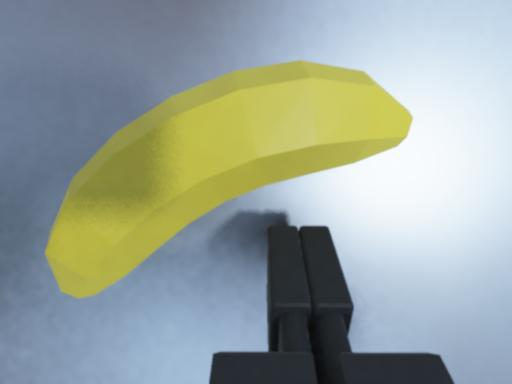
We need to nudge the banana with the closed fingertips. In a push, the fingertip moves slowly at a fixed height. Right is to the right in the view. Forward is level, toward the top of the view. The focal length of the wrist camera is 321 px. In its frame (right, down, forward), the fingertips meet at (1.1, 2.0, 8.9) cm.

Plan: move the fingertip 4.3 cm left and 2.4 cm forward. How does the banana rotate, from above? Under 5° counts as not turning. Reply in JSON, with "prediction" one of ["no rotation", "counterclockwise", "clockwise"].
{"prediction": "clockwise"}
